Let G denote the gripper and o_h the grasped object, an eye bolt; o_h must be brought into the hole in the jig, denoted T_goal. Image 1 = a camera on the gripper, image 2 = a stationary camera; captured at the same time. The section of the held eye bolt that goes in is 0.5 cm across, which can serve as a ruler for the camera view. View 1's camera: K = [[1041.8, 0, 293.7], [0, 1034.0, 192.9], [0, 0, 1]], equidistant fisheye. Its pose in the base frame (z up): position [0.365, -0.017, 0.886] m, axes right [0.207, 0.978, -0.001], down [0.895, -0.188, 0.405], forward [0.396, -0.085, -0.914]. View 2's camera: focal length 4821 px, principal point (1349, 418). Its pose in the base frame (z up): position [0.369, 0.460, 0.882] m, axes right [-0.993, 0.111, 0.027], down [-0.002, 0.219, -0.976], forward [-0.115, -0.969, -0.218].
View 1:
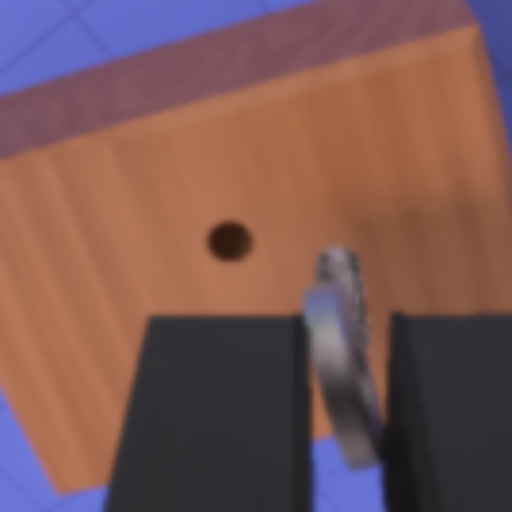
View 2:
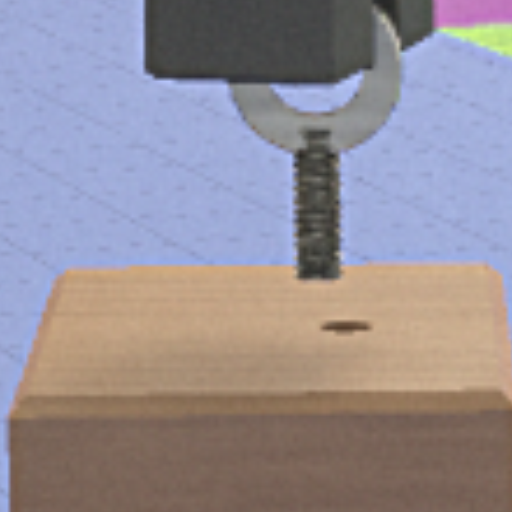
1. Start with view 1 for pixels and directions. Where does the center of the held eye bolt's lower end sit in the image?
(338, 265)
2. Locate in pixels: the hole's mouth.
(230, 243)
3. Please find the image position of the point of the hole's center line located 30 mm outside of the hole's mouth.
(211, 394)
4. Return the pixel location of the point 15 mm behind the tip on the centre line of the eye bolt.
(344, 339)
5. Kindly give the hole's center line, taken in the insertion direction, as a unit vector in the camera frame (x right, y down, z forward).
[0.00, -0.41, 0.91]
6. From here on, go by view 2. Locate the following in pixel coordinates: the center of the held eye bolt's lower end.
(318, 277)
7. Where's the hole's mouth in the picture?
(345, 326)
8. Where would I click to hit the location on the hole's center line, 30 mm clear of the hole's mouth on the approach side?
(340, 37)
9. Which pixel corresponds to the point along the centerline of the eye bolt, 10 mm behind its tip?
(317, 179)
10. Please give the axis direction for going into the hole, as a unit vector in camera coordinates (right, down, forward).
[-0.03, 0.98, 0.22]
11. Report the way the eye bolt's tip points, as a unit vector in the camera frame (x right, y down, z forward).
[-0.03, 0.98, 0.22]
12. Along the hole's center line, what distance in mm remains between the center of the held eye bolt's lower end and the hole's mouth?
7.4 mm
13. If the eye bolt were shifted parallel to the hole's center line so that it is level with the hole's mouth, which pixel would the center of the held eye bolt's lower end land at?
(320, 349)
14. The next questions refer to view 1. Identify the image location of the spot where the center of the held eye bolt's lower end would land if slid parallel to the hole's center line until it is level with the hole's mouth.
(335, 235)
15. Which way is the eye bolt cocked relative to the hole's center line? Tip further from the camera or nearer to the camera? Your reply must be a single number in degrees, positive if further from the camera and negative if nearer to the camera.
0
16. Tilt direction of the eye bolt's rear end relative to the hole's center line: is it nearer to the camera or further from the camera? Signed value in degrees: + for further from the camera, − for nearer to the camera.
0
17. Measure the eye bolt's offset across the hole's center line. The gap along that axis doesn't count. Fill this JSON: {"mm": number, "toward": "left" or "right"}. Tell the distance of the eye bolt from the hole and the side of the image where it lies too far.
{"mm": 11.9, "toward": "right"}
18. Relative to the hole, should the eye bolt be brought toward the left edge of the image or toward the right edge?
It should be brought toward the left edge.
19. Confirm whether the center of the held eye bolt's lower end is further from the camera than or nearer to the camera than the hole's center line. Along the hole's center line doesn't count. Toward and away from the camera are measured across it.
nearer
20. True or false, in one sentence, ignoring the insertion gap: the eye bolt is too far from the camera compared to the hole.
False, it is not too far from the camera.
